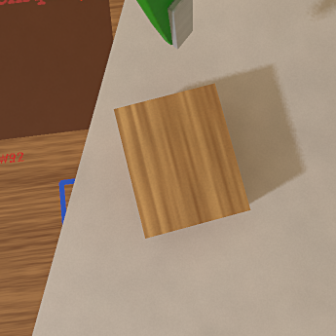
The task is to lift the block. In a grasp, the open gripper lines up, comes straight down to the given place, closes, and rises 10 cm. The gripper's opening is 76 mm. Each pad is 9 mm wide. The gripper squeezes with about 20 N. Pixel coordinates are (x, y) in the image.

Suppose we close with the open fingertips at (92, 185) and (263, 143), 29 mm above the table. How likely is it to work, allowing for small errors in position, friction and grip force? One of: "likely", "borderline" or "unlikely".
borderline
